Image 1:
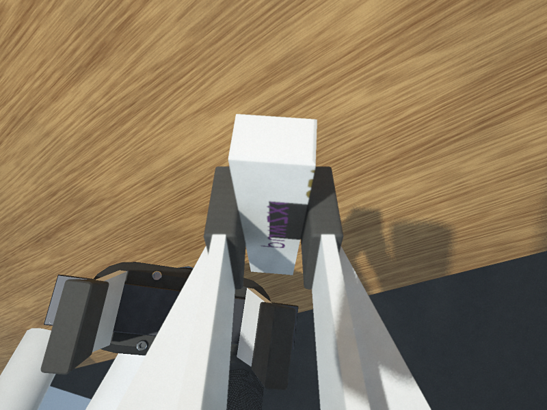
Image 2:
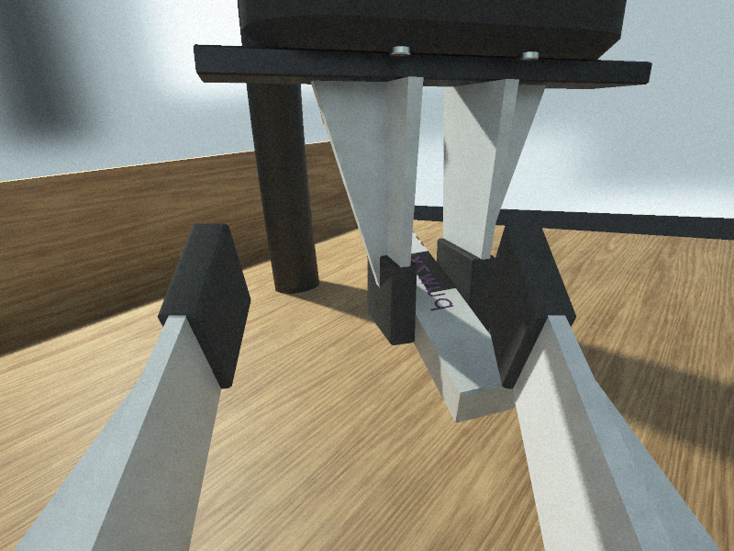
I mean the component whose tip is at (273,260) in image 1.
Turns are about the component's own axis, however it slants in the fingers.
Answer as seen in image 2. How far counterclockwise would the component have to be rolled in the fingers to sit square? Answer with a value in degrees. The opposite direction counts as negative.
-5
